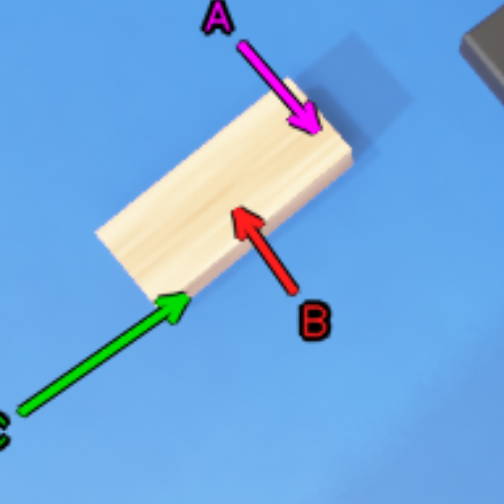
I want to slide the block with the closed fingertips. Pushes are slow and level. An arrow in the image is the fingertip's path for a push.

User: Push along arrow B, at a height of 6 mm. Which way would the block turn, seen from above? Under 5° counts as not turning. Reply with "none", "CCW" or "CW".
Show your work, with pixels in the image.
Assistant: The push goes from (293, 290) to (238, 212).
In the image, it goes mostly up.
The center of mass is at (228, 197).
The push's line passes through the center of mass.
Pushing up, through the center of mass, slides it with almost no turn.
Answer: none
